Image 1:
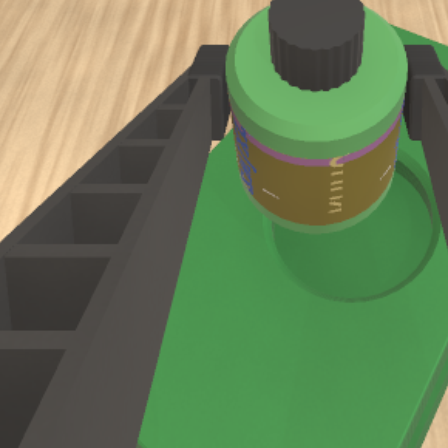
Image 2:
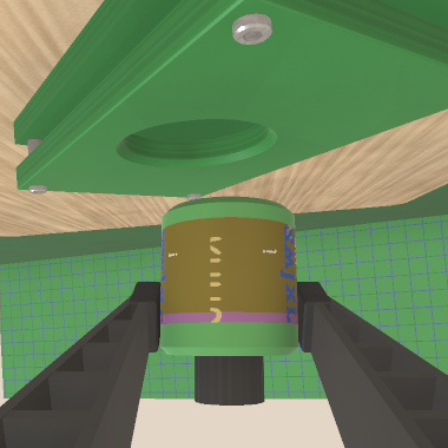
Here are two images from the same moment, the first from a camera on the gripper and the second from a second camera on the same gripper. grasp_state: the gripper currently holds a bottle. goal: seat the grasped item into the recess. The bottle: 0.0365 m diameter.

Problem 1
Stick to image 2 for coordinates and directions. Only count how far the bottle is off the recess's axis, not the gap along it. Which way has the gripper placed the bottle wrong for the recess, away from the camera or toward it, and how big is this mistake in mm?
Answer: Away from the camera, 0.9 mm.
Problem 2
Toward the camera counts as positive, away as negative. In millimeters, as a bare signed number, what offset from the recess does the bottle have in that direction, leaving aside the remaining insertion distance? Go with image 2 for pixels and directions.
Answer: -0.9
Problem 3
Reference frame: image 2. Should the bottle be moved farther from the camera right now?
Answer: No
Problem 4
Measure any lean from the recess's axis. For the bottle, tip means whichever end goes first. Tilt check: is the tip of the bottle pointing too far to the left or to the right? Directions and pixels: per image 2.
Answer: right
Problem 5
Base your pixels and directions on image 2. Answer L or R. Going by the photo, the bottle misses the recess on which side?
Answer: R
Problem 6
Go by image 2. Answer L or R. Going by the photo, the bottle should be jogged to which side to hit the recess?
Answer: L
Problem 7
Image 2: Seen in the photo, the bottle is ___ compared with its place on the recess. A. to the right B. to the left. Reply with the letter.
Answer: A
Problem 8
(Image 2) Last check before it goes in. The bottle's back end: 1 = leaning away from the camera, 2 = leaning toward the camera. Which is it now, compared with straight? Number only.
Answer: 2
